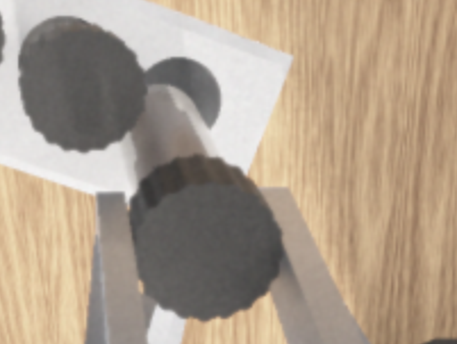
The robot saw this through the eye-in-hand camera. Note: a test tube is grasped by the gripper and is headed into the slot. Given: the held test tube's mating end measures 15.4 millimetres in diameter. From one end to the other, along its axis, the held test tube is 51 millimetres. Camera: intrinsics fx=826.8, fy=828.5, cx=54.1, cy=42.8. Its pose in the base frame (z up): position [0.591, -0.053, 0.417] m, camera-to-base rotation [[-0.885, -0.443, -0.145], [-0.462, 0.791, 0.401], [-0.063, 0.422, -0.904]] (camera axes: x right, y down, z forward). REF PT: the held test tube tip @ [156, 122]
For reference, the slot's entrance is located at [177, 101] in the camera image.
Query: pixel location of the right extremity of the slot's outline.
[221, 101]
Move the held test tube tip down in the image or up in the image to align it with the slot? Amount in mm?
up, 3 mm
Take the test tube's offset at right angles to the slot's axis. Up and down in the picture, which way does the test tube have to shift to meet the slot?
Up
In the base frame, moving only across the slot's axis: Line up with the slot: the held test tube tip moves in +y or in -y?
-y
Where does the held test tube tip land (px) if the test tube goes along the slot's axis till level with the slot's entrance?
[153, 119]
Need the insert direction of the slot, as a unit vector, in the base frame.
[0.00, 0.33, -0.94]
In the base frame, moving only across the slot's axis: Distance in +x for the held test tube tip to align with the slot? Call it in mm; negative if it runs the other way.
-2
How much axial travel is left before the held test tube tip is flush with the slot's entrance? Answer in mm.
2 mm
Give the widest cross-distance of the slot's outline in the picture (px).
91 px
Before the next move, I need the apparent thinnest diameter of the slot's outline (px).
87 px
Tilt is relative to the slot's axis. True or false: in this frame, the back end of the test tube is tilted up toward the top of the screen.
False
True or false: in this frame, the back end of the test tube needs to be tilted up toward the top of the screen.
True
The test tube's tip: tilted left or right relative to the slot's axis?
right
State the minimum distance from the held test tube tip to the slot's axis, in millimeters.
6 mm
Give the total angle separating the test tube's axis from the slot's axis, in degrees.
7°
